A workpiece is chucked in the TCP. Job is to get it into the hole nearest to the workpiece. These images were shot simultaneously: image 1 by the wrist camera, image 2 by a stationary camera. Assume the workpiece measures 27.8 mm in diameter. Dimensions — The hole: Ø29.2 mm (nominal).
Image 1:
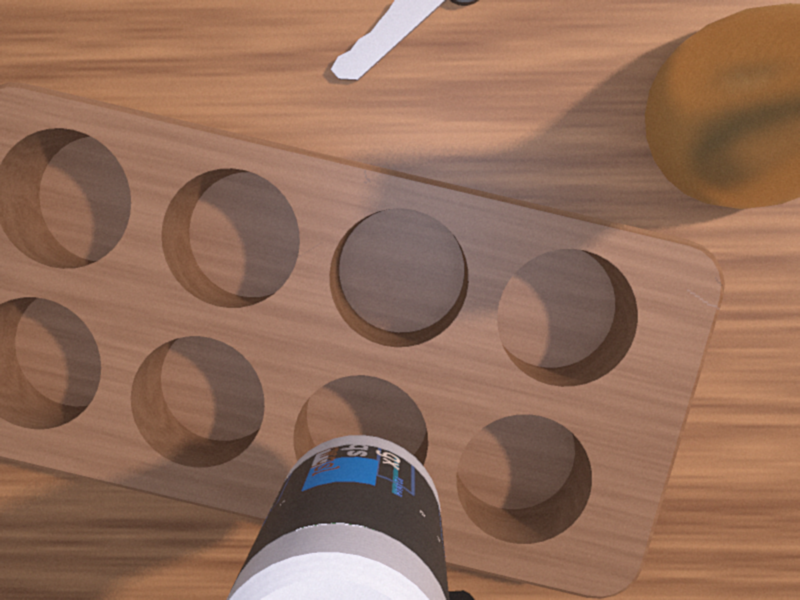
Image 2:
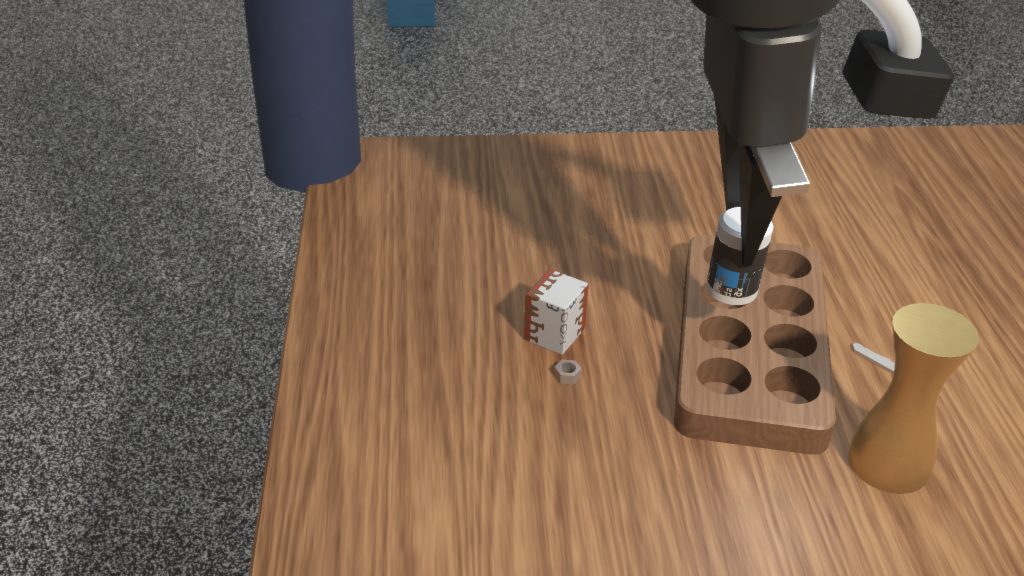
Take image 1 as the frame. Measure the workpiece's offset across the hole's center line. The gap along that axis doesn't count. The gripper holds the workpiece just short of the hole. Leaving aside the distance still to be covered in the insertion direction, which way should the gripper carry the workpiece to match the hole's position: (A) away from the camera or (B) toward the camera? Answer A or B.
B
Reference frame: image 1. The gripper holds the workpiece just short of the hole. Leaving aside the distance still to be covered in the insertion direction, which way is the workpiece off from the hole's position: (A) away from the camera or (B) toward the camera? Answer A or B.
A
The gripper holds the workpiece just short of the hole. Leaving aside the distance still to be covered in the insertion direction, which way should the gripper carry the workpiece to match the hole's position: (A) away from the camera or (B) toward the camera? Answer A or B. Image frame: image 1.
B
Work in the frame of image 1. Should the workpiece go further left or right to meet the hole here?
left
